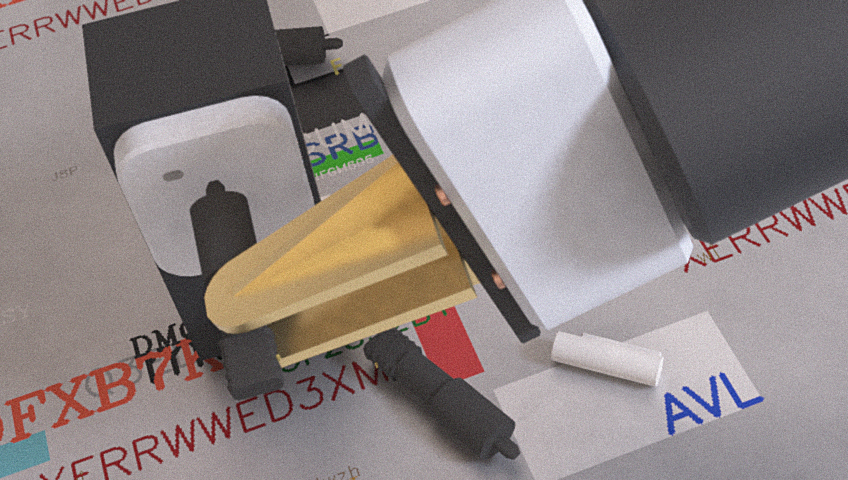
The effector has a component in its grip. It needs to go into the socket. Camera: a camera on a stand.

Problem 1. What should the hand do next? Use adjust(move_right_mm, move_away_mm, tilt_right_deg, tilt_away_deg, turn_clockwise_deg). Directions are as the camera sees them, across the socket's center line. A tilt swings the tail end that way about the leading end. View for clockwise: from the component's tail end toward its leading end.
adjust(-10.1, 1.1, -1, -8, 1)
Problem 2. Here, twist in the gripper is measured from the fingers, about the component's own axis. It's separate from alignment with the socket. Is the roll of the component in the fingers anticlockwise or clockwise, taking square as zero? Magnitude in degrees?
16° clockwise
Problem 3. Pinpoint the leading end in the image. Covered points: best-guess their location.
[213, 182]
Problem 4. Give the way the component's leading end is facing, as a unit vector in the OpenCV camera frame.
[-0.25, -0.83, 0.50]
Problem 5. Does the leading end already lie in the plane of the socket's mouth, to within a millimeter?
no
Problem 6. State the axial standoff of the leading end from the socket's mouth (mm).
6
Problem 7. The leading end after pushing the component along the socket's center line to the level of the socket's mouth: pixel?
[210, 166]
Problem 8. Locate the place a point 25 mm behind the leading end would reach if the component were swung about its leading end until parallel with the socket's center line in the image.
[227, 254]
